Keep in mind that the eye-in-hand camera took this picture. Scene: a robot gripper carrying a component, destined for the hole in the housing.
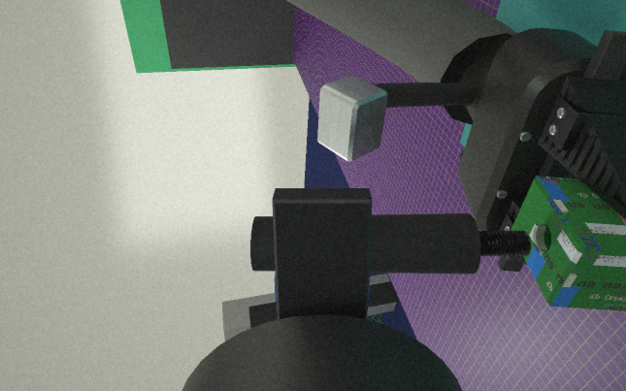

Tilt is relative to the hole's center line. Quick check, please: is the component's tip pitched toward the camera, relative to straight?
Yes
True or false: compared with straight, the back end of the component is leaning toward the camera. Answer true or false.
false
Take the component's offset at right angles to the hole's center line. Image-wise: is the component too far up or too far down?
Too far down
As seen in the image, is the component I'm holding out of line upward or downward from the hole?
downward
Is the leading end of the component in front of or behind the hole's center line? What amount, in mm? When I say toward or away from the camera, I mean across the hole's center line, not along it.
2 mm behind
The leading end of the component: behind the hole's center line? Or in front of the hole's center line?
behind
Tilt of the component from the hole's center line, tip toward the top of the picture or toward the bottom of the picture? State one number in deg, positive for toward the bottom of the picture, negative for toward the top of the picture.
-4
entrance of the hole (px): (541, 237)
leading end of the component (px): (524, 243)
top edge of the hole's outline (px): (541, 223)
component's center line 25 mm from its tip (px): (459, 243)
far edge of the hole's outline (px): (534, 237)
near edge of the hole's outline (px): (550, 238)
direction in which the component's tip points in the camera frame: [1.00, 0.00, 0.00]
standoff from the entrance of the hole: 5 mm
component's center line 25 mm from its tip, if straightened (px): (460, 238)
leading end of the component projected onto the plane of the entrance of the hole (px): (538, 244)
